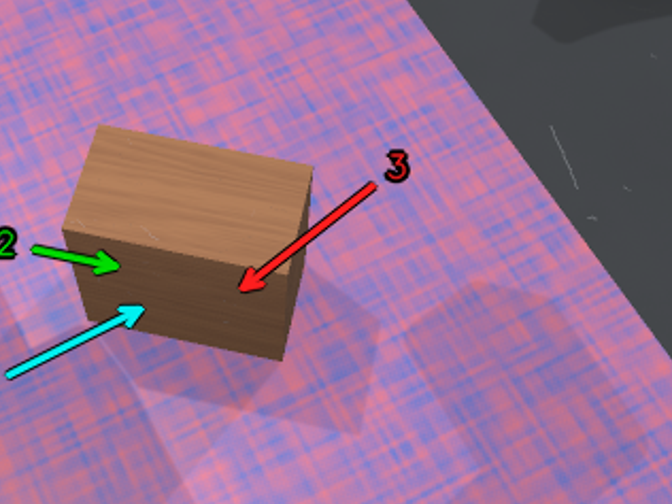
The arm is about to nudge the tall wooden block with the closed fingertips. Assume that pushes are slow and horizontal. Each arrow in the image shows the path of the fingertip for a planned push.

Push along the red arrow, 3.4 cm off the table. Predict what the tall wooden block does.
It slides, and turns clockwise by about 25° (seen from above).

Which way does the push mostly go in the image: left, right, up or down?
left

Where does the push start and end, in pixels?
From [372, 186] to [243, 288]
